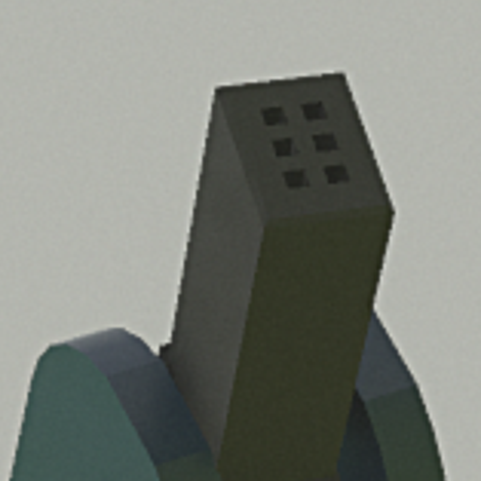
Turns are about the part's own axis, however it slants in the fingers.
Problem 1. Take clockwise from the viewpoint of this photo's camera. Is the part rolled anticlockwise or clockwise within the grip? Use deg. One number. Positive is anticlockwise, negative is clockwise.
-11
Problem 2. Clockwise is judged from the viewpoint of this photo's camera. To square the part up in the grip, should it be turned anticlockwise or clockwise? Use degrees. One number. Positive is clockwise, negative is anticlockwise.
-11
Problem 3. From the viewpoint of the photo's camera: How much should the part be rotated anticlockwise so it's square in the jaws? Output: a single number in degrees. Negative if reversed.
11
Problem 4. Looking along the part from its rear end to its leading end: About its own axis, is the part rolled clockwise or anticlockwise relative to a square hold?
anticlockwise
